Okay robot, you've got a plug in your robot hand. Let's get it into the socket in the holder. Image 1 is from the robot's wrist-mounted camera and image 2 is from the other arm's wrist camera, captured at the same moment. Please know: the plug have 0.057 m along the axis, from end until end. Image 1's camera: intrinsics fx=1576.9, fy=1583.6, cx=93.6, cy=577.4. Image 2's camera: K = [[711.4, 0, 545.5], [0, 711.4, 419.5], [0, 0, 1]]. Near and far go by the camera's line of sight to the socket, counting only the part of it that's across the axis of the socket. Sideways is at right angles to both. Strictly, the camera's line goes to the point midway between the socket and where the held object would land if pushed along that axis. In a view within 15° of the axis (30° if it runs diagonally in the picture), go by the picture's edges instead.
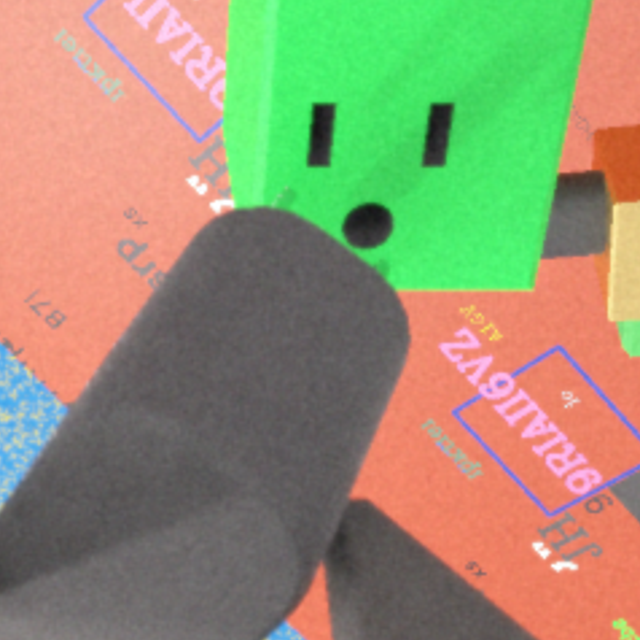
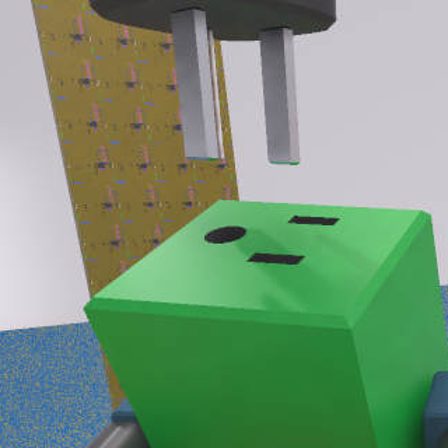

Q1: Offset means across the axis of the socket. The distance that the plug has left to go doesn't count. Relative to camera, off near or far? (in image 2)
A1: Far
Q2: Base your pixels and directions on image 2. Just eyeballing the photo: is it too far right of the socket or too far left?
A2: It's too far left.
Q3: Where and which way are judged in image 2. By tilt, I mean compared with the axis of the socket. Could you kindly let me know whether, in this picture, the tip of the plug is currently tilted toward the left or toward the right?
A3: The tip is tilted toward the left.
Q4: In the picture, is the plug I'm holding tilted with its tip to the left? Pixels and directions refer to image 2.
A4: Yes
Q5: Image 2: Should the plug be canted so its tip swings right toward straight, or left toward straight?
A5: Right
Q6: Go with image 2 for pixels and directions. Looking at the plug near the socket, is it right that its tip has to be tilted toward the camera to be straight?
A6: No
